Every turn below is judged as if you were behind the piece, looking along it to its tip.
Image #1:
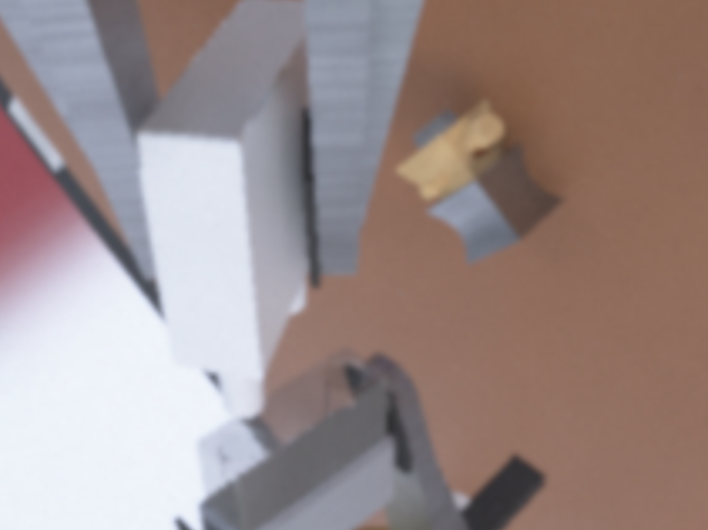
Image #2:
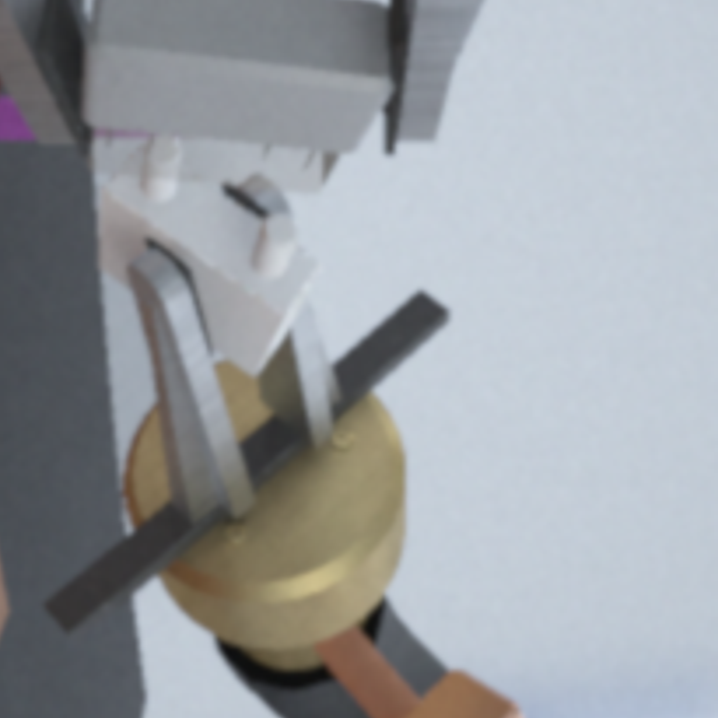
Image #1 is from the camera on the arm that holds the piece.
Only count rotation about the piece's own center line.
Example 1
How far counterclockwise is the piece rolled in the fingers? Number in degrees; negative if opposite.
-14
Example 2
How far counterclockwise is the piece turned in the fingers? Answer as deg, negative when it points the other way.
-14
